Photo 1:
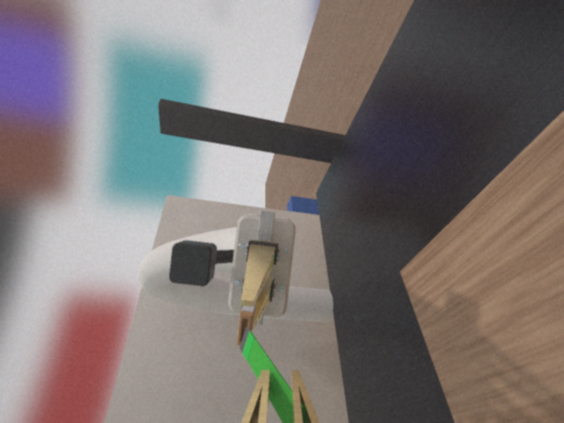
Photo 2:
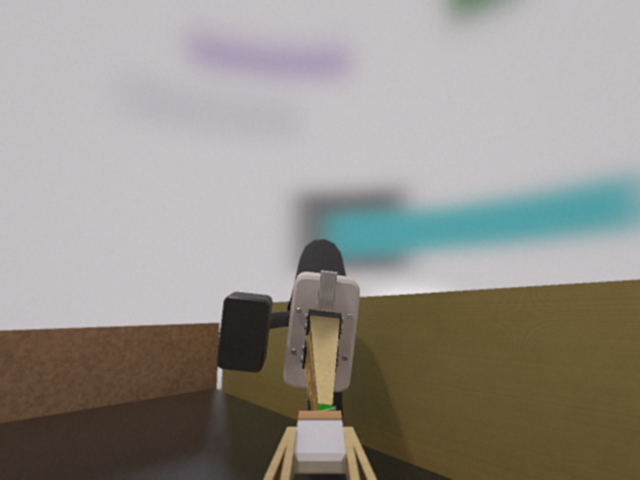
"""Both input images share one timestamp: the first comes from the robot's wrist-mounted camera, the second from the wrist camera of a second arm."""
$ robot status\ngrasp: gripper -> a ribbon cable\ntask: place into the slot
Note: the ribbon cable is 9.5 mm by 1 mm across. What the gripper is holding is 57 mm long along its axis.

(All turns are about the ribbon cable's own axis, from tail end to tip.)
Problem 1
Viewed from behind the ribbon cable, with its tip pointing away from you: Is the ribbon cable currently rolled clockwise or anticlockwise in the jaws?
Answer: clockwise
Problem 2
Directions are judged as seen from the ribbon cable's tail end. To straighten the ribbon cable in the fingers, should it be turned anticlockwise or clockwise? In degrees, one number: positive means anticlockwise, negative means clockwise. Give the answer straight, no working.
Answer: +19
